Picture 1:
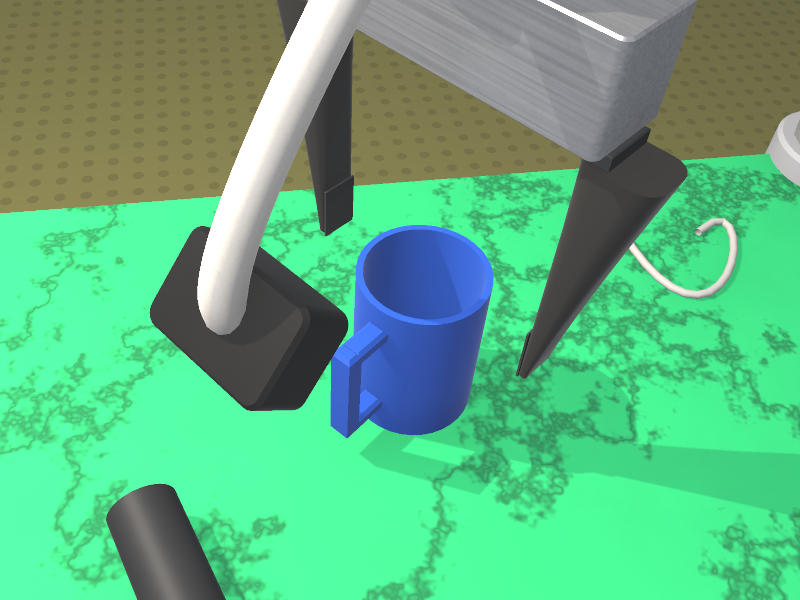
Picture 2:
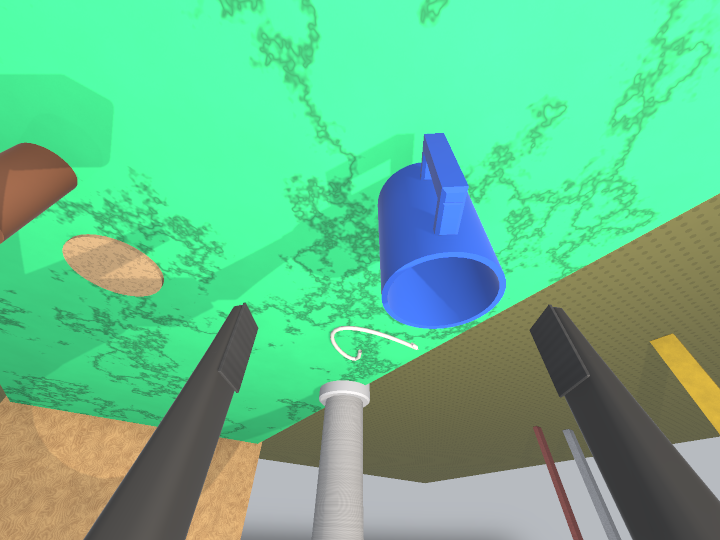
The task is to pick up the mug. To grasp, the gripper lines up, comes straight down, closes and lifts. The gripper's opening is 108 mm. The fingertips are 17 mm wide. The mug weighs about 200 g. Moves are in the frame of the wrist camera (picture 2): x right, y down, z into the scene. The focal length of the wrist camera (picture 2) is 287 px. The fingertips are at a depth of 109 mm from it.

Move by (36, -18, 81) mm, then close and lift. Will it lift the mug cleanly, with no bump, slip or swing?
Yes
